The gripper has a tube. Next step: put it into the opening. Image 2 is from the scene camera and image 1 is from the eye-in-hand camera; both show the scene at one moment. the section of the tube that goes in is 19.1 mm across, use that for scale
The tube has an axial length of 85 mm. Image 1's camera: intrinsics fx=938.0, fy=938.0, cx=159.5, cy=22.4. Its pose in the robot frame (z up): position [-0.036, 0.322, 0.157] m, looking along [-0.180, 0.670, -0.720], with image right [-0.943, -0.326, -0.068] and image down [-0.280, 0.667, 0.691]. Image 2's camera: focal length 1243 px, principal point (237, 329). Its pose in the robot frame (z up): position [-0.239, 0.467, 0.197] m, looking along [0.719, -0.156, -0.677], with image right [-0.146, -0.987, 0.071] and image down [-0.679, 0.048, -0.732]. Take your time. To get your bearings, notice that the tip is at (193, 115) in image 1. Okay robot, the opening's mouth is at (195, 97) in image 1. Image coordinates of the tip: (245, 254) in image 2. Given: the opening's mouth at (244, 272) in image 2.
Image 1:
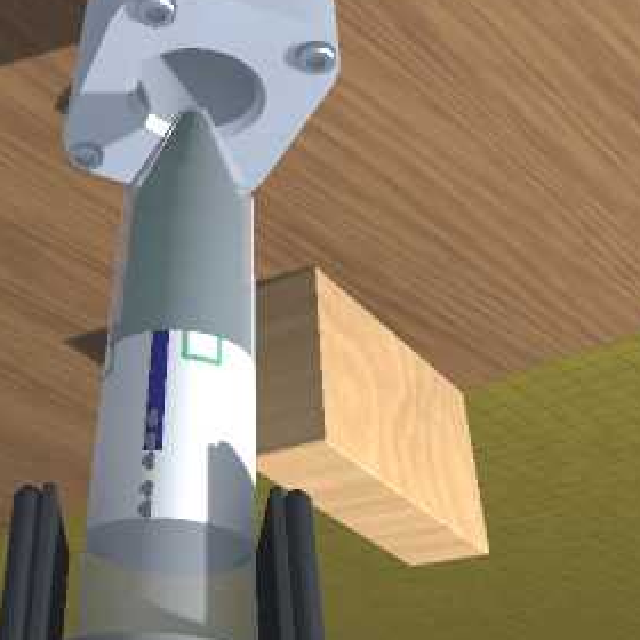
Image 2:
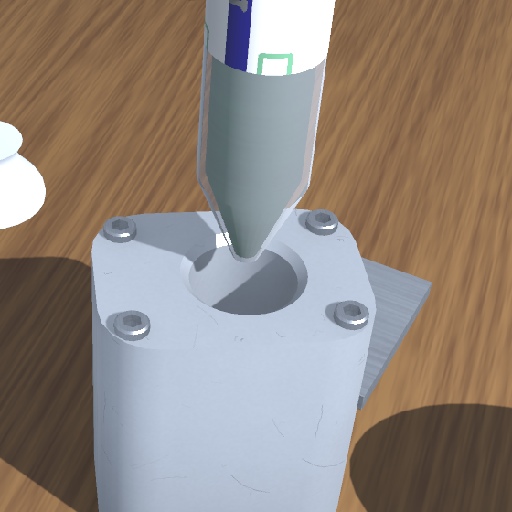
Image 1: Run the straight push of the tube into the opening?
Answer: Yes. It's lined up and straight, so push it straight in.
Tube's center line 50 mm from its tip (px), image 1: (176, 428)
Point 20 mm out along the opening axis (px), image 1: (190, 198)
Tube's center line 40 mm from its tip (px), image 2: (265, 54)
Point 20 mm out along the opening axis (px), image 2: (253, 181)
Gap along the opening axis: 3.9 mm
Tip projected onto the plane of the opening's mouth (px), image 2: (243, 271)
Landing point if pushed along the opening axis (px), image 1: (194, 97)
